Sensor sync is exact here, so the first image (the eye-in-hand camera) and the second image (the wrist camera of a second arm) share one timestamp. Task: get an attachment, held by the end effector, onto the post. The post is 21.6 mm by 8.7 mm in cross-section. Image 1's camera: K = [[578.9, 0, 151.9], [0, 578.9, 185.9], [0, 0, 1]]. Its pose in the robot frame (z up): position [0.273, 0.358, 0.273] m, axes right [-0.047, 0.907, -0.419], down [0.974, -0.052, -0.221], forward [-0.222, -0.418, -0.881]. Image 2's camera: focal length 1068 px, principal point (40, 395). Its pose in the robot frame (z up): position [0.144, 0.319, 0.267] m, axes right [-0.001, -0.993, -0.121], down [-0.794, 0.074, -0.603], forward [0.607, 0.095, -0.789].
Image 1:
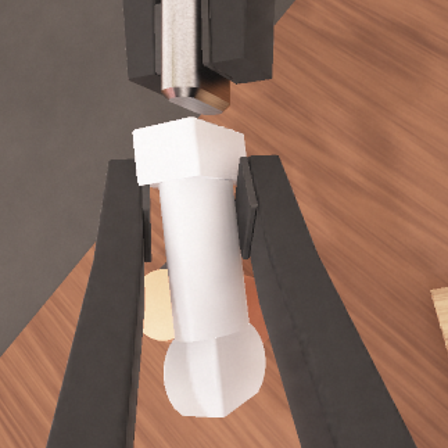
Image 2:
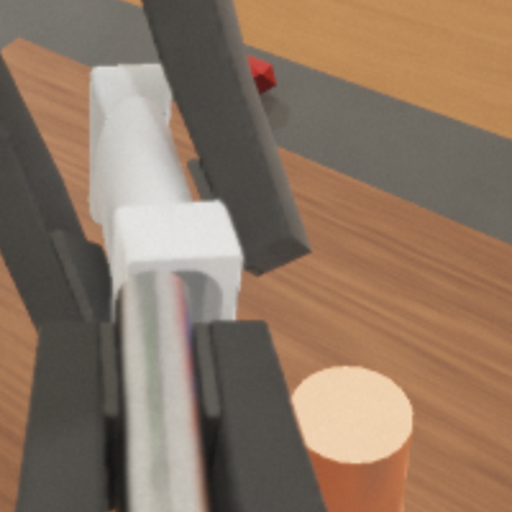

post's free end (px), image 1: (197, 106)

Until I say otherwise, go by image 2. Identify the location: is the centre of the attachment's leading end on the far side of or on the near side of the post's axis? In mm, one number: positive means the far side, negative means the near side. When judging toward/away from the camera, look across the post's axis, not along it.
6

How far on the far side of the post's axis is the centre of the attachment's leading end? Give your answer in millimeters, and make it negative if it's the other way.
6
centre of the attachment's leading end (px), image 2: (177, 342)
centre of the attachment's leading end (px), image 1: (191, 132)
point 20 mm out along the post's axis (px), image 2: (143, 234)

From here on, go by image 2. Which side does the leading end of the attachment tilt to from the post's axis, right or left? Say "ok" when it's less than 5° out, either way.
right

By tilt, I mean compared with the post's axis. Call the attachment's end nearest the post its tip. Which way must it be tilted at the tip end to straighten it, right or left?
left
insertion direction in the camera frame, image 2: [-0.03, 0.71, -0.71]

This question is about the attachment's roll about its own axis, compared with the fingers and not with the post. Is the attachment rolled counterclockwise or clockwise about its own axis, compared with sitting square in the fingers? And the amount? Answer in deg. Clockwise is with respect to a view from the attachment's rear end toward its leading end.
31° counterclockwise
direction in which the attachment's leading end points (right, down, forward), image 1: [-0.10, -0.99, 0.11]
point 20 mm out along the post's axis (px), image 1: (197, 202)
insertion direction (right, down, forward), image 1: [0.00, -1.00, 0.09]
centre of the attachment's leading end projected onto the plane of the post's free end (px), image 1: (191, 113)
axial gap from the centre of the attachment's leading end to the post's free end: 4 mm
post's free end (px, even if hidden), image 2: (149, 331)
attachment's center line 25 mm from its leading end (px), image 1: (204, 246)
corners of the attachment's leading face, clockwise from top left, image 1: (130, 130), (192, 116), (244, 133), (190, 144)
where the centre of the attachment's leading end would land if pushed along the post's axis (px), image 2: (179, 364)

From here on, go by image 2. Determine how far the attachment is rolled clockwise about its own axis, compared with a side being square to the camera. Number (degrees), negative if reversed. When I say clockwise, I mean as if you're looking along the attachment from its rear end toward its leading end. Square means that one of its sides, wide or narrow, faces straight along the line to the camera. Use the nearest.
-15
